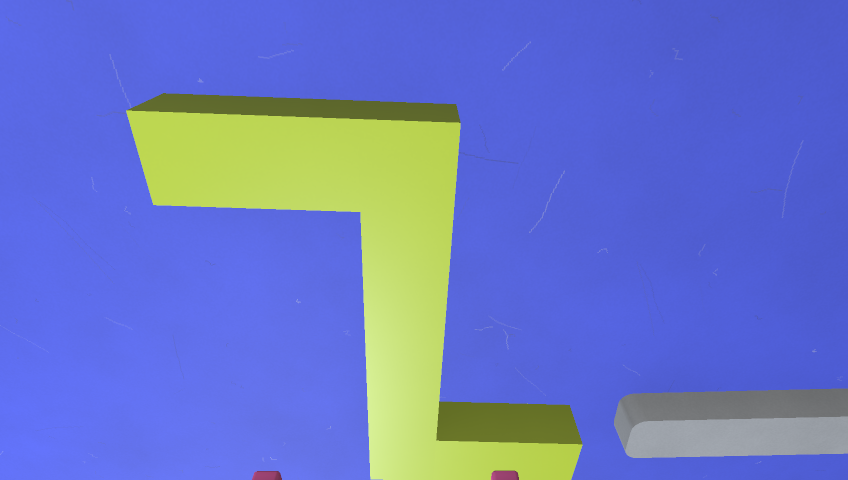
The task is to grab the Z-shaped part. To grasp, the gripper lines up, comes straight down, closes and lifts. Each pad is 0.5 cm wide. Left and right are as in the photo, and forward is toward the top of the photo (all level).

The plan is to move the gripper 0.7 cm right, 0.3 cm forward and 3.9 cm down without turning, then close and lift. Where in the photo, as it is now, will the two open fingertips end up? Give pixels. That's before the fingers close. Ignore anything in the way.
(337, 356) and (499, 356)

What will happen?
The fingers miss it, and close on air.

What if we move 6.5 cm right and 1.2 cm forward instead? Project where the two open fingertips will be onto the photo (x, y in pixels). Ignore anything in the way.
(549, 450) and (769, 449)

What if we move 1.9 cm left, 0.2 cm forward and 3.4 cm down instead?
(251, 371) and (417, 370)

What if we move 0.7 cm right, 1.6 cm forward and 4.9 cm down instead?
(338, 307) and (498, 307)
